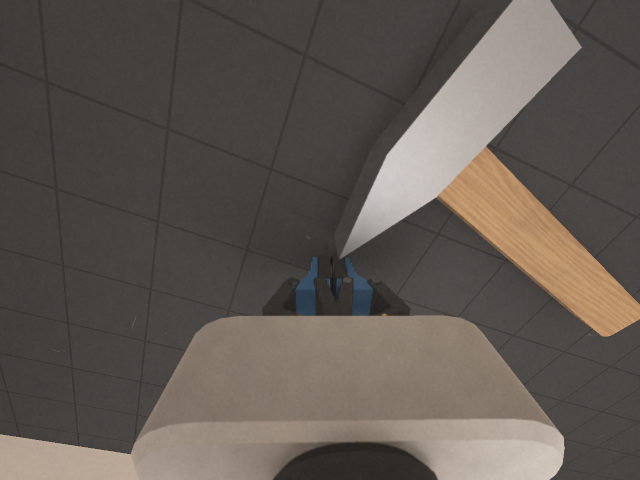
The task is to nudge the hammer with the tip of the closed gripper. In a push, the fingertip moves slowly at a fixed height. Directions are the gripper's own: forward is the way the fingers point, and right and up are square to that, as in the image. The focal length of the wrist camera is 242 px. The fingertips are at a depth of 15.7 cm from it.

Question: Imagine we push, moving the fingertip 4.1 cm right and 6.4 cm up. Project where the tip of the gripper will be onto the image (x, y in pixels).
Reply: (410, 167)

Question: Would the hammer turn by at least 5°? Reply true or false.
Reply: true
